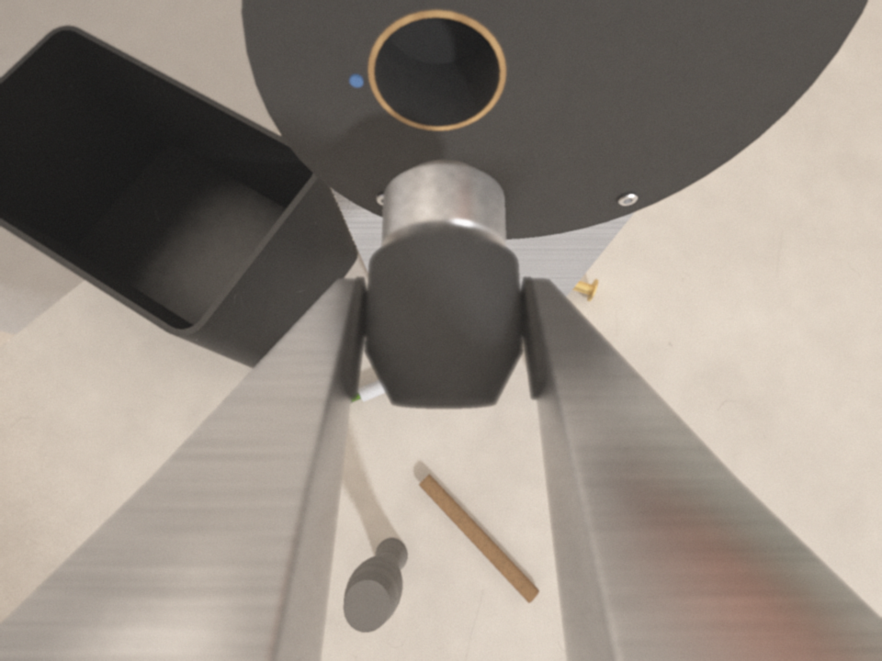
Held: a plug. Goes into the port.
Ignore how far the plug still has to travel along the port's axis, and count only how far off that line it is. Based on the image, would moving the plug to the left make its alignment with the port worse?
No

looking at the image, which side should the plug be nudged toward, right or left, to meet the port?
left

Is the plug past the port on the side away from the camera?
Yes
